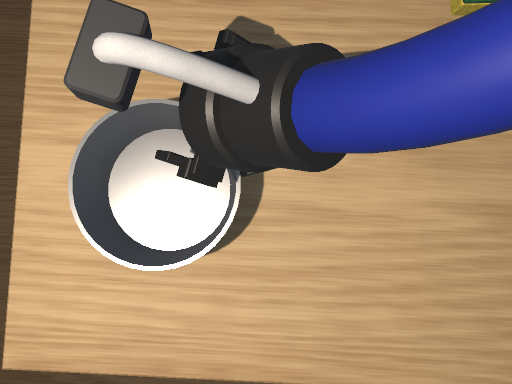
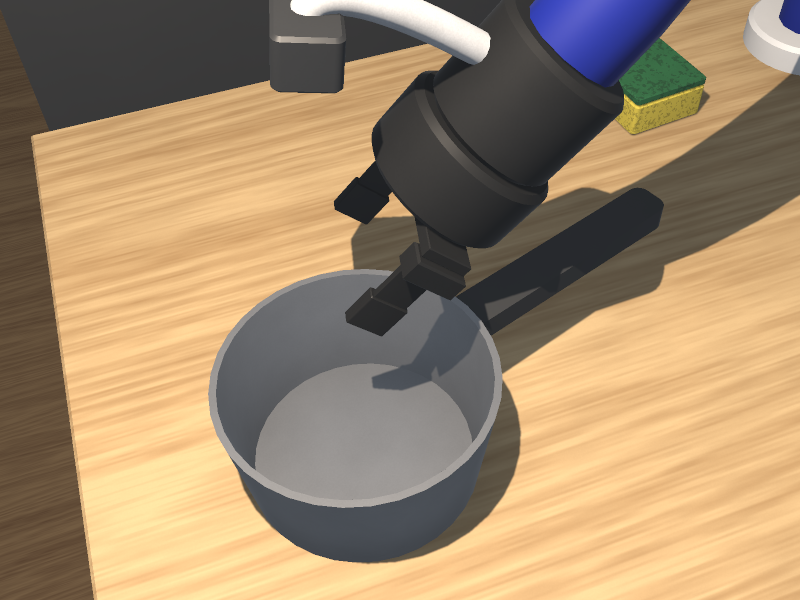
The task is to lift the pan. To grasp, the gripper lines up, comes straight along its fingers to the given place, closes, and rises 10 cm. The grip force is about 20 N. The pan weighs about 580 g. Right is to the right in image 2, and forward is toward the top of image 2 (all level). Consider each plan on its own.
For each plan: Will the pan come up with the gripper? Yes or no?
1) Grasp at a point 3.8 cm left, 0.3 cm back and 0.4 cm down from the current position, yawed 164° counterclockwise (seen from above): No
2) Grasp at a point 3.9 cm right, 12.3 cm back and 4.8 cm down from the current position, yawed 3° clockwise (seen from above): No
